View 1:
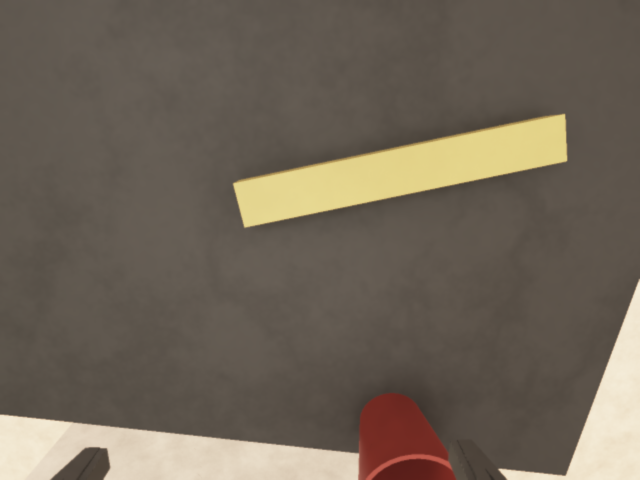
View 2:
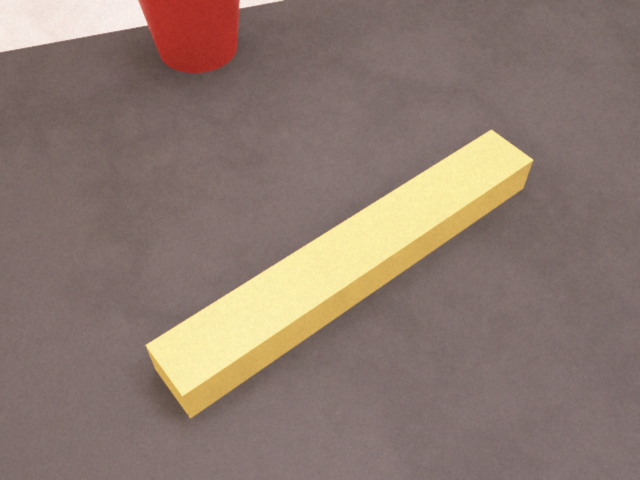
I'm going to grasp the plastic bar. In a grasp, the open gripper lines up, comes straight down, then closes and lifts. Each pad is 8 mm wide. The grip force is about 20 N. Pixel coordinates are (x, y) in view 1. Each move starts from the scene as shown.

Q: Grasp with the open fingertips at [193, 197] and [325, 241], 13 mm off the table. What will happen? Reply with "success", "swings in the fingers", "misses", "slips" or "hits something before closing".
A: slips

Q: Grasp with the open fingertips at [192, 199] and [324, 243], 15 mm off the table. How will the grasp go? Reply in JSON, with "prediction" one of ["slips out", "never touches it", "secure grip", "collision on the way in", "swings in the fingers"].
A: {"prediction": "slips out"}

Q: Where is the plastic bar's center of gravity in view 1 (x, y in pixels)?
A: [396, 170]

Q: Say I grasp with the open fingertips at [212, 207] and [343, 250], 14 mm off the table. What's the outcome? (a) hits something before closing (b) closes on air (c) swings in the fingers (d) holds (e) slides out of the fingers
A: e

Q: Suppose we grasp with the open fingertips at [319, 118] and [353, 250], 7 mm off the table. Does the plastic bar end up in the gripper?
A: Yes

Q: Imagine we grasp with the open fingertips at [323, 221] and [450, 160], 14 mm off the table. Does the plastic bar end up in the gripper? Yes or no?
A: No

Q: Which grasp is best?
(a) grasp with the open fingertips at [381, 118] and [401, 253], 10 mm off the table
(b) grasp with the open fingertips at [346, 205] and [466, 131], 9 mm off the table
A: (a)

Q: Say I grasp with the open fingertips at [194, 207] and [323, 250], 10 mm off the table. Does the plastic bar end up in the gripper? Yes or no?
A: No

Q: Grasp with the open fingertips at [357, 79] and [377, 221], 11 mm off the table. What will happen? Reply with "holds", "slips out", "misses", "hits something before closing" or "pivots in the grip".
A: holds

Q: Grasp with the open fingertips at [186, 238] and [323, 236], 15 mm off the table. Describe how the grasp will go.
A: The fingers miss it, and close on air.
